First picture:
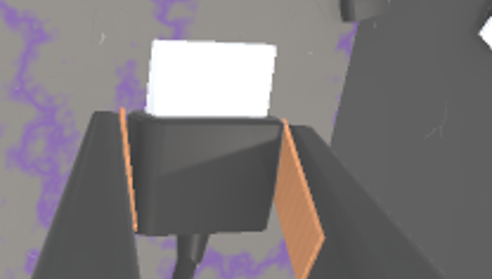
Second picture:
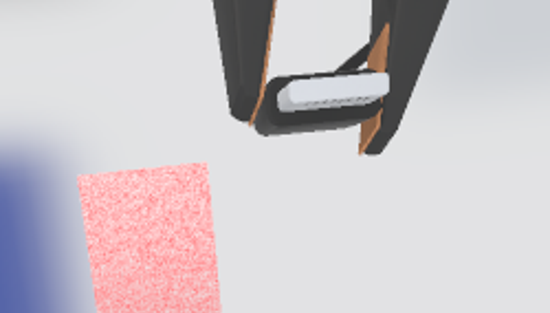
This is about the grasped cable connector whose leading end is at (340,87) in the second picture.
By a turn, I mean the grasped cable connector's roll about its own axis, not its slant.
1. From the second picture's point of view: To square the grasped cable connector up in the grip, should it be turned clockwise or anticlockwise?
Clockwise
